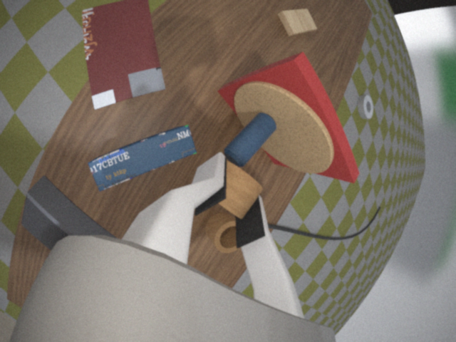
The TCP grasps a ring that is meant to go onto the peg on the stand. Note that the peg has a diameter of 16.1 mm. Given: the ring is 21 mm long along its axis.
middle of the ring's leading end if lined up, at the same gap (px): [227, 164]
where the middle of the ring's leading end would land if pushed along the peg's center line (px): [246, 170]
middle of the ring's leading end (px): [242, 174]
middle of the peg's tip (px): [231, 160]
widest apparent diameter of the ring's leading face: 51 px
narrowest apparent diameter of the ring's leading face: 7 px
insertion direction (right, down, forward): [0.66, -0.73, 0.19]
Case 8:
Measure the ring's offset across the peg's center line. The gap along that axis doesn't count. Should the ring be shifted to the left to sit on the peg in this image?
Yes
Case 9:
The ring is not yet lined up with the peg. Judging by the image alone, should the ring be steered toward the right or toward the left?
Toward the left
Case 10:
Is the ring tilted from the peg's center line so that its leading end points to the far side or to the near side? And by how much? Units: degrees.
4° to the near side
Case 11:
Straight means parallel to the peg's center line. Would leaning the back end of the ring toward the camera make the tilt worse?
No
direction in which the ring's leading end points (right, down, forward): [0.59, -0.80, 0.11]
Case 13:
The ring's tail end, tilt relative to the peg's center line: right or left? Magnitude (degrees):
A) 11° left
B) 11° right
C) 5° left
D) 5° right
D
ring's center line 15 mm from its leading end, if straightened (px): [224, 194]
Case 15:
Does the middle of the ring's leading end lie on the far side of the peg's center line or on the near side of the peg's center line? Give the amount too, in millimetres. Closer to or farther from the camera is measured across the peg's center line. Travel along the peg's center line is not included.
Unclear from this view: somewhere between 10 mm to the near side and 1 mm to the far side. I'd look again from closer, or from another side.
